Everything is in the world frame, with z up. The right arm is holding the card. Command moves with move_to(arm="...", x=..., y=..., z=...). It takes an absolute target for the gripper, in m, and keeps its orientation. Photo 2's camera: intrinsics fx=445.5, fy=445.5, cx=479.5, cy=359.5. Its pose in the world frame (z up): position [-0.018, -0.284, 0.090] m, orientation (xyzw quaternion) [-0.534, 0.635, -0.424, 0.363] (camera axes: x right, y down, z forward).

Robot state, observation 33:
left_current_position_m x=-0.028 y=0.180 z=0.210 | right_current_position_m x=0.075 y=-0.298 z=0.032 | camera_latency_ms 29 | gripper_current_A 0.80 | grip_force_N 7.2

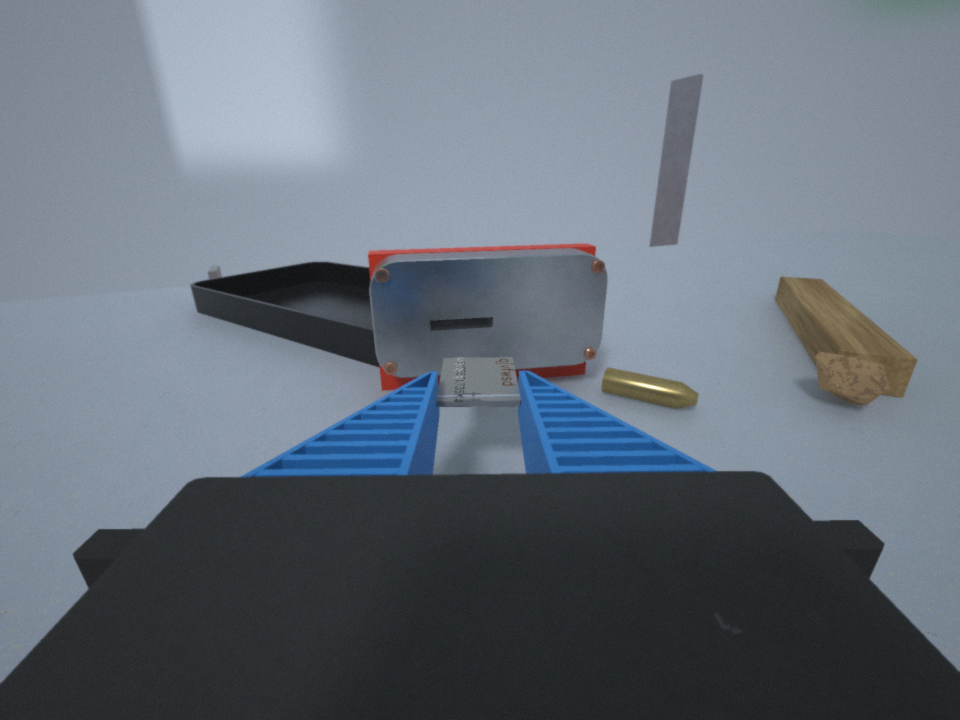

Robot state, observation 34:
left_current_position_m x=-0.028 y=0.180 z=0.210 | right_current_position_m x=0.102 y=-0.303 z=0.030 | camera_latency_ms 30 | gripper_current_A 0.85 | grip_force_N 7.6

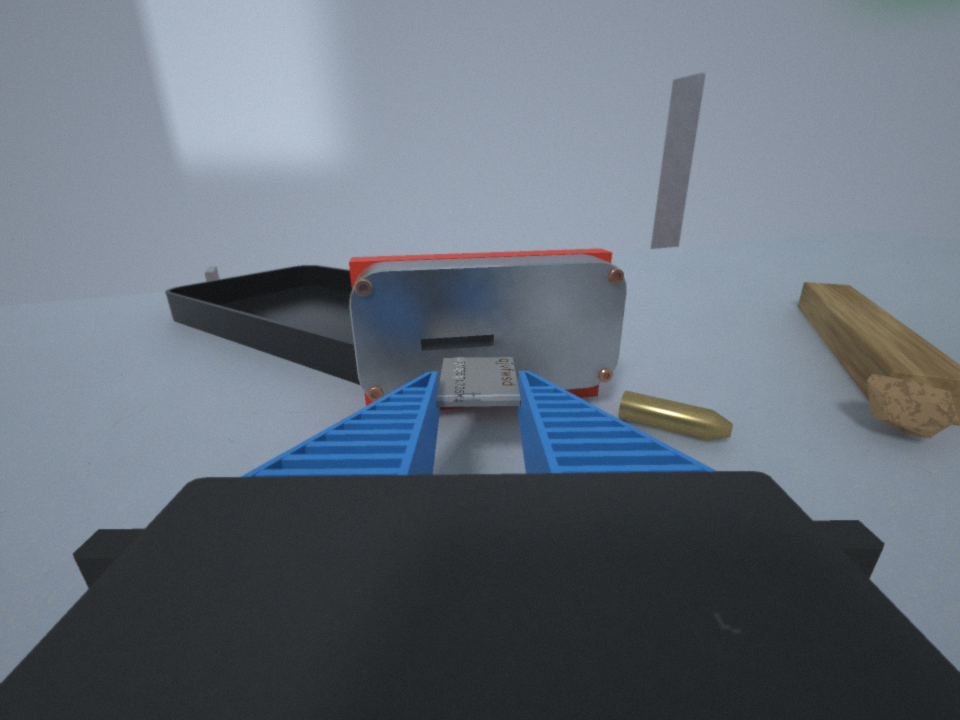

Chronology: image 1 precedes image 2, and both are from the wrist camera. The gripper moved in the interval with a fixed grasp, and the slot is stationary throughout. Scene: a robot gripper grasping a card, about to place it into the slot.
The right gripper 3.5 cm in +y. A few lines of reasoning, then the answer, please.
Now at x=0.102 y=-0.303 z=0.030
Move by x=0.000 y=0.035 z=0.000
x: 0.102 + 0.000 = 0.102
y: -0.303 + 0.035 = -0.268
z: 0.030 + 0.000 = 0.030
Final answer: move_to(arm="right", x=0.102, y=-0.268, z=0.030)
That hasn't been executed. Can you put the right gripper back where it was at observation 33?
move_to(arm="right", x=0.075, y=-0.298, z=0.032)
